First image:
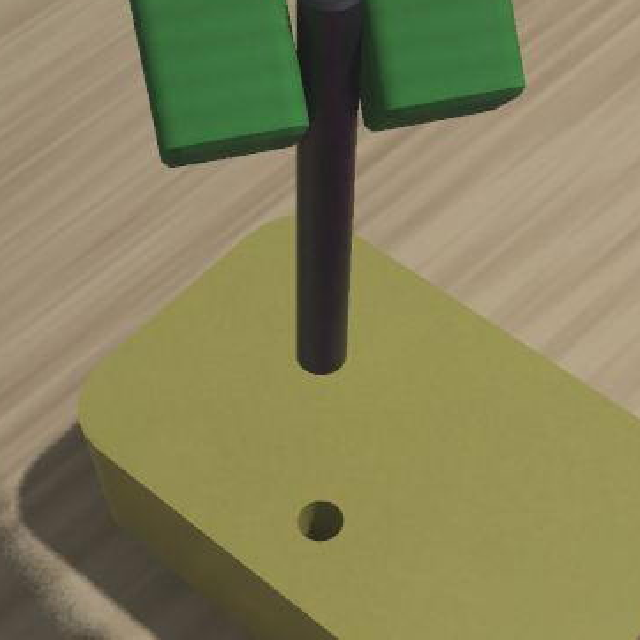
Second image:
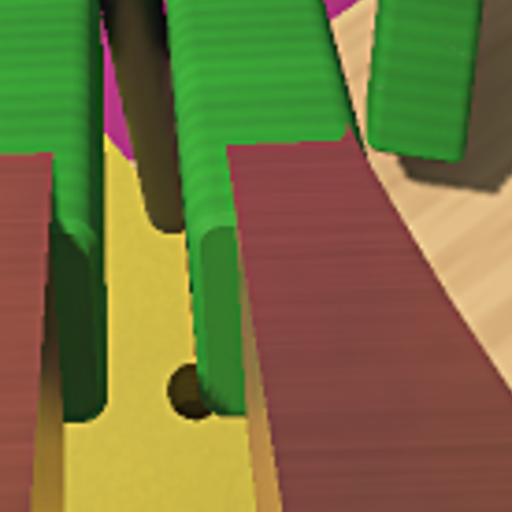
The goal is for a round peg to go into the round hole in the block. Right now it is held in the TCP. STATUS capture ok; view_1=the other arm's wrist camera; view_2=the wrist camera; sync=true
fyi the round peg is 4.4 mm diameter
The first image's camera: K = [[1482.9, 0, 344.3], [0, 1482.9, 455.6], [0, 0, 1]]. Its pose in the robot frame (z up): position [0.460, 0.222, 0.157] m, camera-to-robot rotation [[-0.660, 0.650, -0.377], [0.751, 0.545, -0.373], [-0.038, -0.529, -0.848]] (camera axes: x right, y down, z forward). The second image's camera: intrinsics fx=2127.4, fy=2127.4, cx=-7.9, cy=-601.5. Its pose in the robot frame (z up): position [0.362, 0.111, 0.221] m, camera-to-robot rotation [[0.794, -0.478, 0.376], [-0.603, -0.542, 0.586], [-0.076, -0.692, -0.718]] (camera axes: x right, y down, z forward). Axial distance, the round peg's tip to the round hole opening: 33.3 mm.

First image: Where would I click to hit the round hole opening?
(320, 520)

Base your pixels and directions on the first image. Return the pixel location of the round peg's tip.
(321, 356)

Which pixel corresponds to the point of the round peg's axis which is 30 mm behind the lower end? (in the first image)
(327, 101)

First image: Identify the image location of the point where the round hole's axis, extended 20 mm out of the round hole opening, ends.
(309, 418)

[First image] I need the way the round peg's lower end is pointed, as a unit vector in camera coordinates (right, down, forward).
[-0.03, 0.54, 0.84]

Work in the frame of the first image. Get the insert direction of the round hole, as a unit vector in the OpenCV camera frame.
[0.04, 0.53, 0.85]

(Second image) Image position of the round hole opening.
(194, 391)

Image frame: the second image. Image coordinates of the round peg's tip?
(173, 209)

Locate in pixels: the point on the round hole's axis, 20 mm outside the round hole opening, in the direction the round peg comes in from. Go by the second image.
(192, 306)

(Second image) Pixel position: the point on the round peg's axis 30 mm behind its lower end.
(137, 33)

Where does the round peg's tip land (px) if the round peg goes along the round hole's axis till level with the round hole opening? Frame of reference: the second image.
(178, 360)

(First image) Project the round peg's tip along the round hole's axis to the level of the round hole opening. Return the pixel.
(337, 540)

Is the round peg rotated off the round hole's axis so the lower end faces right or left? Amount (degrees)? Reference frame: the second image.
right, 4°

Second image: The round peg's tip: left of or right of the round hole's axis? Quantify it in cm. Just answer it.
left, 0.14 cm

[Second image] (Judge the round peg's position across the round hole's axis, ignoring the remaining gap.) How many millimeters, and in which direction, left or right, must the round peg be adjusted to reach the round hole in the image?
1.4 mm, right

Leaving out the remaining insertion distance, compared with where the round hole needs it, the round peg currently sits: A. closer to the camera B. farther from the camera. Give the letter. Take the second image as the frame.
B

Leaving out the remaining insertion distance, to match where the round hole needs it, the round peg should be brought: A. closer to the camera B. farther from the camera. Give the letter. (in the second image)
A
